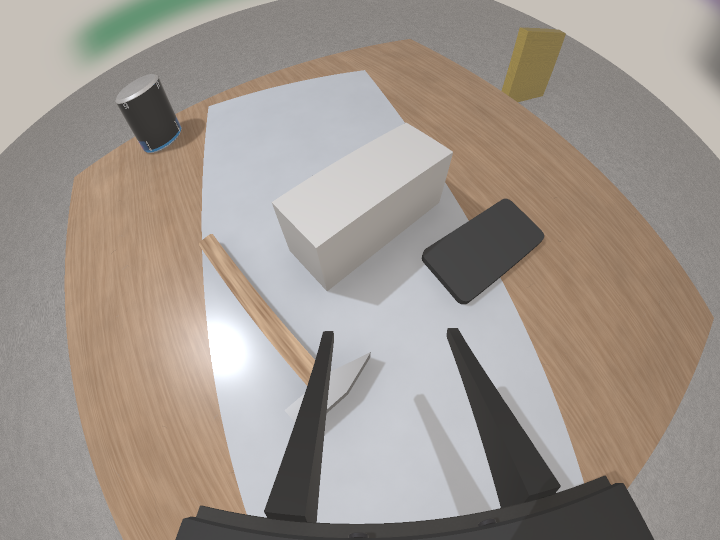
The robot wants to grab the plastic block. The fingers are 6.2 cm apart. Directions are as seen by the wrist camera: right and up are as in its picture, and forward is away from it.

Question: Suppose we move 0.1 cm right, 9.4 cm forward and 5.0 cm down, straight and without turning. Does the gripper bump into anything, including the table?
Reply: Yes.
